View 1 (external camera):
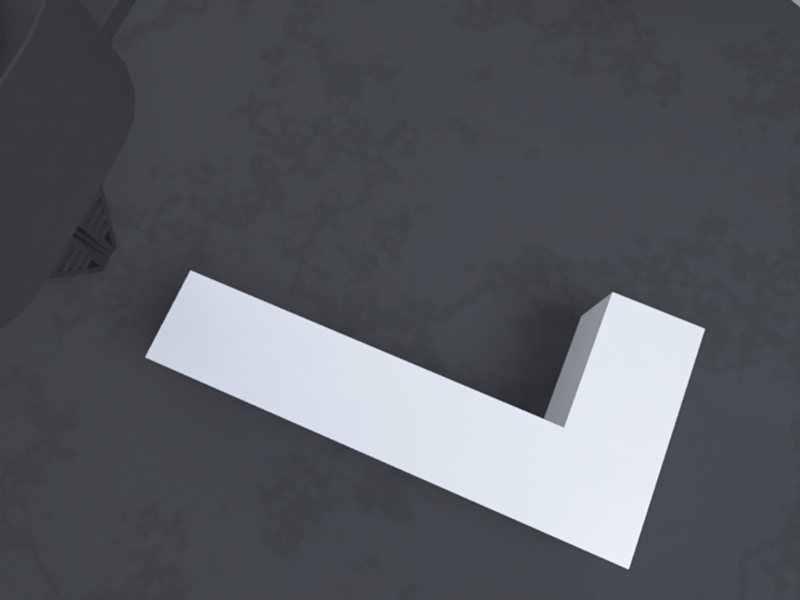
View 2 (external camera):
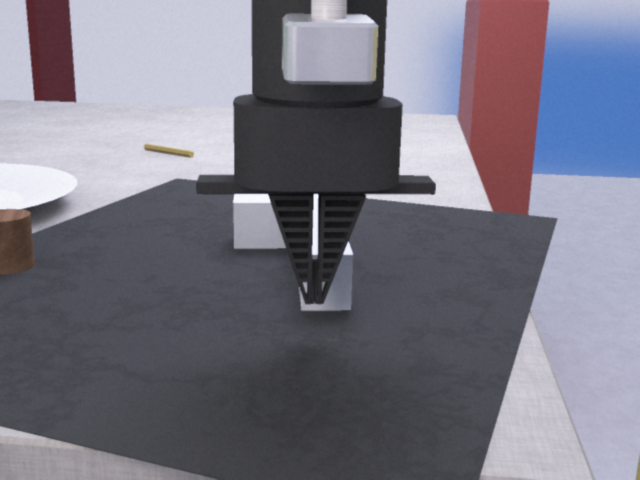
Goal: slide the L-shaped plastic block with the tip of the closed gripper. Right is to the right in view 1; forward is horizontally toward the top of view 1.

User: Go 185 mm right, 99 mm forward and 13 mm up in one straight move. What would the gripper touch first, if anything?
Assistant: Nothing
